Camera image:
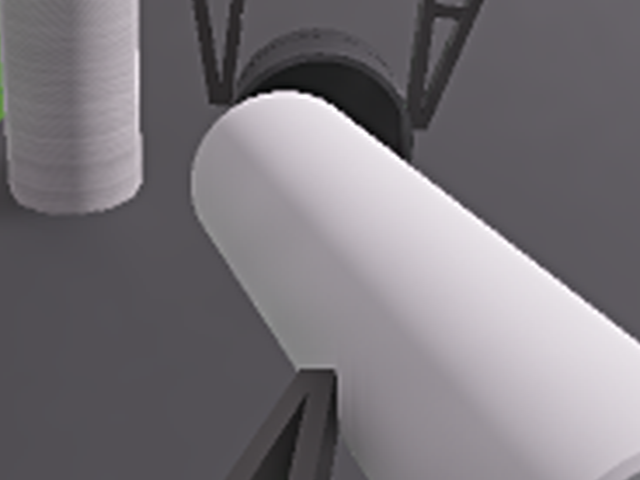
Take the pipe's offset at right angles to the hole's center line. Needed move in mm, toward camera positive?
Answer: 2.4 mm
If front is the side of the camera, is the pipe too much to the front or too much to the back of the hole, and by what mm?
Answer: Too much to the back, 2.4 mm.
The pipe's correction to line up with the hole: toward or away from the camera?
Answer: Toward
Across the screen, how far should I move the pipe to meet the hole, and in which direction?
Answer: 7.4 mm to the right
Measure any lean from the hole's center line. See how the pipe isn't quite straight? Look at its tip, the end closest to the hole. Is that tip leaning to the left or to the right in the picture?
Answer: Left
